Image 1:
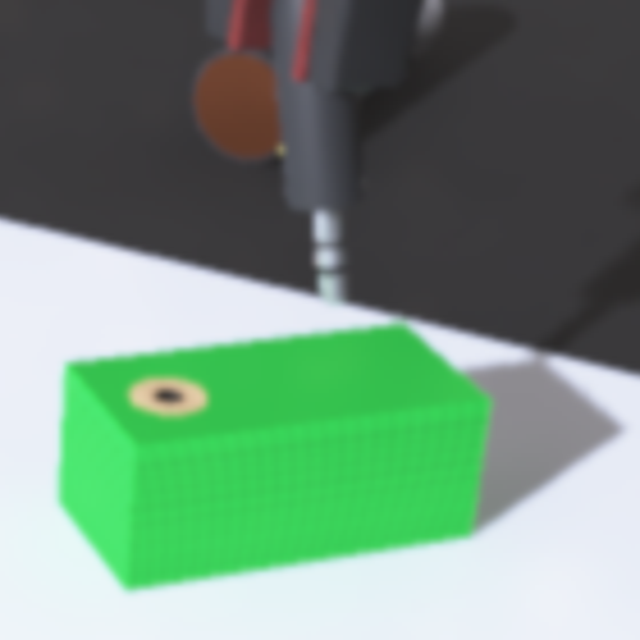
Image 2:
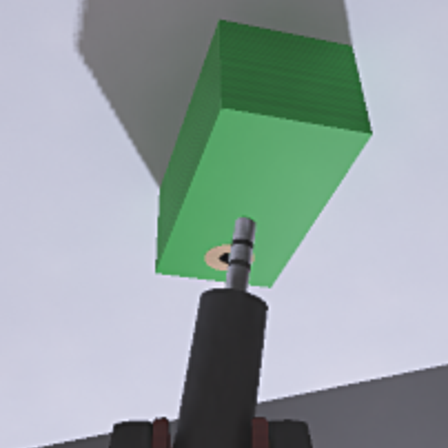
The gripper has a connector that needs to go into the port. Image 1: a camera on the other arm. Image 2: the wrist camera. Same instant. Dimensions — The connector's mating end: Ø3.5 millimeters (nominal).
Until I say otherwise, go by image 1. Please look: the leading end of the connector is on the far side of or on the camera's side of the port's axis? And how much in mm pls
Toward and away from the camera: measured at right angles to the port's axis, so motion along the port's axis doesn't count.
far side, 15.6 mm

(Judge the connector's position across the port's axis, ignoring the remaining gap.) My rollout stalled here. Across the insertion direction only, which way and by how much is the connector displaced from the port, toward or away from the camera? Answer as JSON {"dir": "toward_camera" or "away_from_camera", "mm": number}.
{"dir": "away_from_camera", "mm": 15.6}

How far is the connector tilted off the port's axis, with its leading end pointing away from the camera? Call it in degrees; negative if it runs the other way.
-4

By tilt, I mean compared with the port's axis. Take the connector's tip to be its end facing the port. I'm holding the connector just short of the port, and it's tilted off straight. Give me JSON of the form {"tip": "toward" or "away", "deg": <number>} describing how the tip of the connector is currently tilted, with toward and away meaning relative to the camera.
{"tip": "toward", "deg": 4}

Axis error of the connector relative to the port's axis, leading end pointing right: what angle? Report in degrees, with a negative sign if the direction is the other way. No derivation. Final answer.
10

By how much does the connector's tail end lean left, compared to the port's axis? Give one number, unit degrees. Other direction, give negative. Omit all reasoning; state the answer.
10

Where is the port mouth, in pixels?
[168, 396]

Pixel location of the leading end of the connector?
[335, 301]

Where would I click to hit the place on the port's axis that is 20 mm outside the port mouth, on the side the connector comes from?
[179, 251]

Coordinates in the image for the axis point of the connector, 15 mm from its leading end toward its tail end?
[325, 191]

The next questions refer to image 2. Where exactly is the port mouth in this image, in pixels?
[229, 257]

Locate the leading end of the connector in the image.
[246, 220]

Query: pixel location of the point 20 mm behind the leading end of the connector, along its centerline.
[227, 342]

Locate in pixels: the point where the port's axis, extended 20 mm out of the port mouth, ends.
[232, 357]

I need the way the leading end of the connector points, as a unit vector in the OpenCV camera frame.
[0.17, -0.77, 0.61]

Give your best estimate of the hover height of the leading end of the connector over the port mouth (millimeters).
8.5 mm

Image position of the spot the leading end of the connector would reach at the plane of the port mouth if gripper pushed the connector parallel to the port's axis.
[244, 178]

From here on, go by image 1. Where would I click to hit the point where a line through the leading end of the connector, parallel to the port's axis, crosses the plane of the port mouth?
[329, 359]
